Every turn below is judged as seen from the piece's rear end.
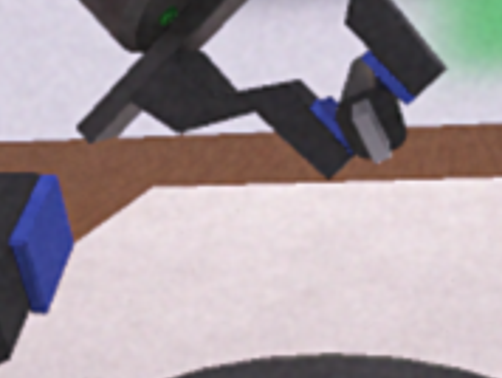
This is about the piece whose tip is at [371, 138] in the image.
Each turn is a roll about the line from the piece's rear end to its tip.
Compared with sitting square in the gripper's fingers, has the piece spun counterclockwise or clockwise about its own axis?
counterclockwise
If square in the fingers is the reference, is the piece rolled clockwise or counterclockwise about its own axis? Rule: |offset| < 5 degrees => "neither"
counterclockwise
